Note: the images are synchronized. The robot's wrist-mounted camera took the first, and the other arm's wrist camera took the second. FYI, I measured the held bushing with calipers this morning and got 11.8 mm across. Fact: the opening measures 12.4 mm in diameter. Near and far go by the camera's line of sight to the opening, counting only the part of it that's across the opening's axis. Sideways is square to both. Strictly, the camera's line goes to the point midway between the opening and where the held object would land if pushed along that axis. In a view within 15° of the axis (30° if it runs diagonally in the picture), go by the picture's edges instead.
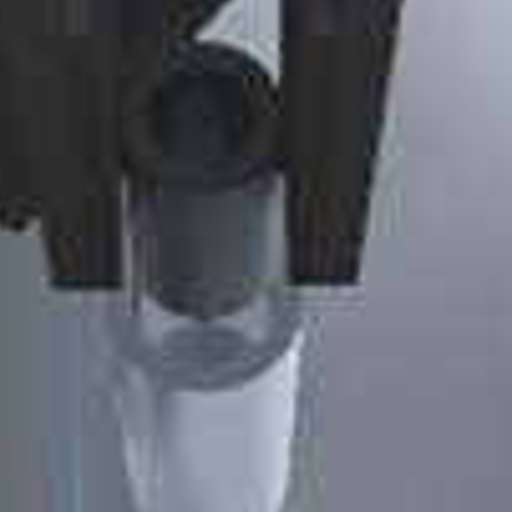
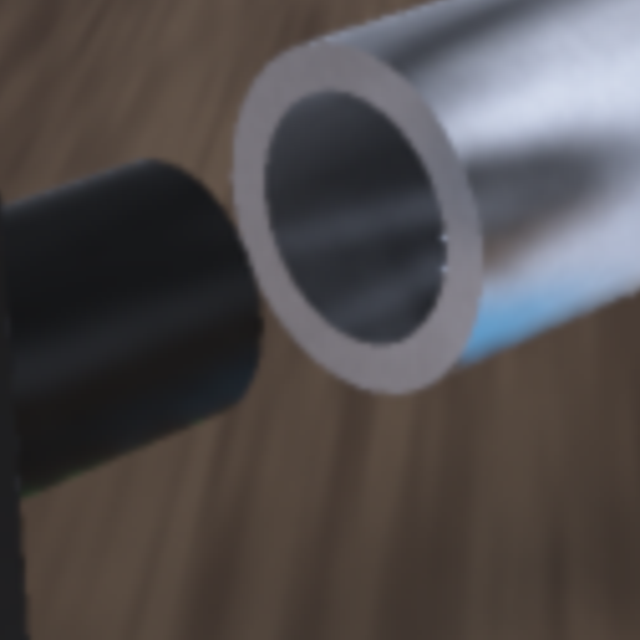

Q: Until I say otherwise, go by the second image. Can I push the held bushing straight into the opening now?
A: Yes. It's lined up and straight, so push it straight in.
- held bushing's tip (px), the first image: (204, 251)
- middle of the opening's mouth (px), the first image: (204, 298)
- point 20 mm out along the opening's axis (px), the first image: (201, 213)
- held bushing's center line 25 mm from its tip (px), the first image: (201, 128)
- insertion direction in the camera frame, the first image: [-0.01, 0.29, 0.96]
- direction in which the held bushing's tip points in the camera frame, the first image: [-0.01, 0.29, 0.96]
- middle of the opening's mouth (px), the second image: (352, 217)
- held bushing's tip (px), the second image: (173, 287)
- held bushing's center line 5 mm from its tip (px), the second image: (86, 321)
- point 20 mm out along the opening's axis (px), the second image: (19, 345)
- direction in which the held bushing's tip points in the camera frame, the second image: [0.71, -0.16, 0.69]
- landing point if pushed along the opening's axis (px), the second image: (354, 218)
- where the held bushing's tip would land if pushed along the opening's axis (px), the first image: (205, 298)
